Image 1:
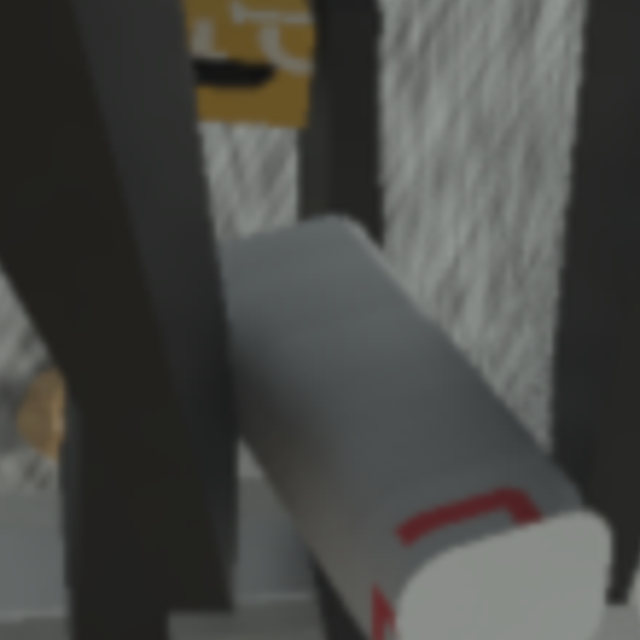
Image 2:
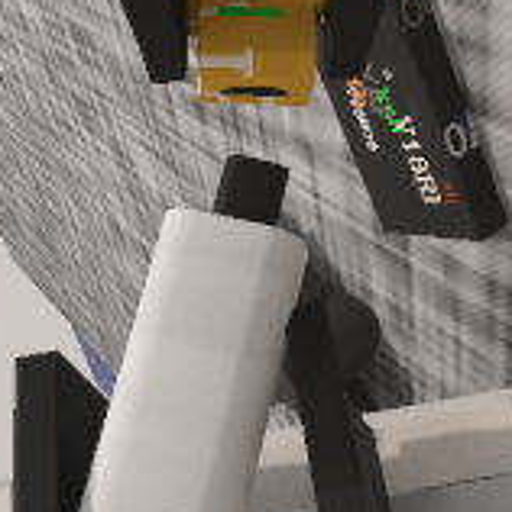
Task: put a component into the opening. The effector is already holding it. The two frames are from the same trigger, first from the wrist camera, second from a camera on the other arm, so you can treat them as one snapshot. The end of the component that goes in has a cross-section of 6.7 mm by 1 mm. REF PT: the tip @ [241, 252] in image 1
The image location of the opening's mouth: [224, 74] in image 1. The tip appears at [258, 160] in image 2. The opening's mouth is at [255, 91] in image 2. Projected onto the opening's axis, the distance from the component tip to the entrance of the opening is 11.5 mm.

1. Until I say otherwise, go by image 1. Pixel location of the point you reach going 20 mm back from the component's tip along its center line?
[347, 398]
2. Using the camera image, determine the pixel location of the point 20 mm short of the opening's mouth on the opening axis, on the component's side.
[254, 211]
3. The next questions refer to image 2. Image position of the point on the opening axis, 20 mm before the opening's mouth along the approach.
[257, 261]
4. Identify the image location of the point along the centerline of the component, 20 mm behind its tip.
[207, 352]
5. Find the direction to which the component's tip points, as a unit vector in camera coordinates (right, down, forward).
[0.24, -0.93, 0.27]
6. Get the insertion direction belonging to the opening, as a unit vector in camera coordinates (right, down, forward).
[-0.02, -0.96, 0.29]
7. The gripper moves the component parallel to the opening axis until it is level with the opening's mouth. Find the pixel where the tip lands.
[257, 59]
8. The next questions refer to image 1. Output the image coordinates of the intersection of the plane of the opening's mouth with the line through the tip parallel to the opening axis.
[226, 175]
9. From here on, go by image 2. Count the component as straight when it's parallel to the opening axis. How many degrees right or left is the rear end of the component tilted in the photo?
14.6° left.
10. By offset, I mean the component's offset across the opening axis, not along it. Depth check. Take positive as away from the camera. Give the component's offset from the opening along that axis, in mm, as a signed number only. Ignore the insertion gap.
-7
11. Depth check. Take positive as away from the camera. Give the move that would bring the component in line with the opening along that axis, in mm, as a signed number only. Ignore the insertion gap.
+7
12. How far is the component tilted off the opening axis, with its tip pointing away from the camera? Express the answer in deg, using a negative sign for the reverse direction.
-0.7
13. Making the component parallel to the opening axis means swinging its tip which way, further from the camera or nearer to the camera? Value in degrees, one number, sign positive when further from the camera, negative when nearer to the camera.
0.7
